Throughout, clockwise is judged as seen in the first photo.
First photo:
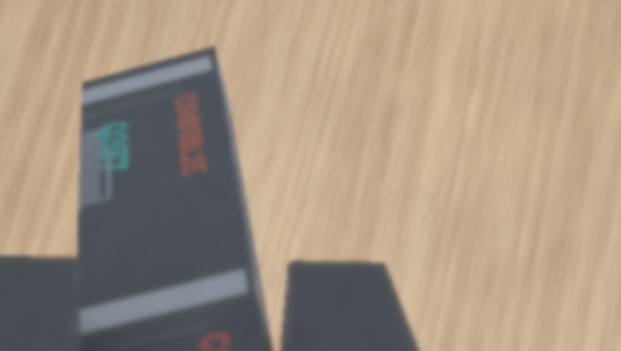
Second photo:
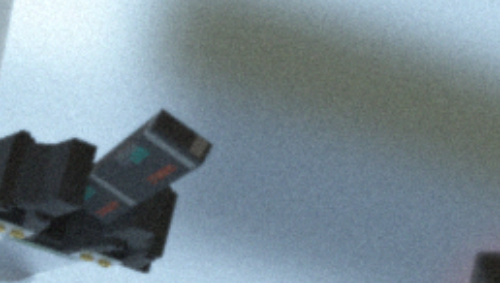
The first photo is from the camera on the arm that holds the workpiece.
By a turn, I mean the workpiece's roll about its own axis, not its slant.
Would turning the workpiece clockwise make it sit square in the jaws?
Yes

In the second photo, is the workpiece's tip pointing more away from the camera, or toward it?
Toward

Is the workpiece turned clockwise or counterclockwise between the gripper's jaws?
Counterclockwise
